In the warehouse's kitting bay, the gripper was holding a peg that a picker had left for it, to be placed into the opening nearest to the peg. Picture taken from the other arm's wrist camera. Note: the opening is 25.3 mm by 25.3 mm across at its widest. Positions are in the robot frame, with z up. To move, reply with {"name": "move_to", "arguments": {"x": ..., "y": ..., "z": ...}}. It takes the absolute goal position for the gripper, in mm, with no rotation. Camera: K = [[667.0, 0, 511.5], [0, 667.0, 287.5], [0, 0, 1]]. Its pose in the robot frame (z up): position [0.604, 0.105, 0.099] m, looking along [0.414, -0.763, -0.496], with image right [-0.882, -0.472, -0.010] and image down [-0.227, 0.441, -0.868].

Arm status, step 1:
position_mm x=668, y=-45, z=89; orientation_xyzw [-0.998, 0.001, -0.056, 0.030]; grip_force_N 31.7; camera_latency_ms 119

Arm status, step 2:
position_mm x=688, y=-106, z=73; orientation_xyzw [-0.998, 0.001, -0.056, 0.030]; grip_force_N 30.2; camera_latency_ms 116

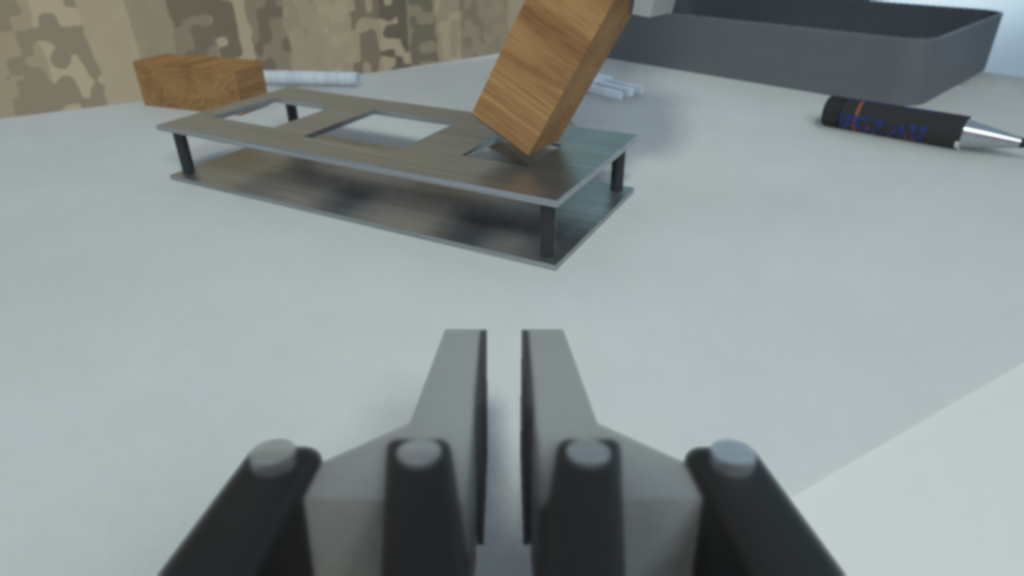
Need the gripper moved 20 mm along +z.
{"name": "move_to", "arguments": {"x": 688, "y": -106, "z": 93}}
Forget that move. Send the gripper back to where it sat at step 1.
{"name": "move_to", "arguments": {"x": 668, "y": -45, "z": 89}}
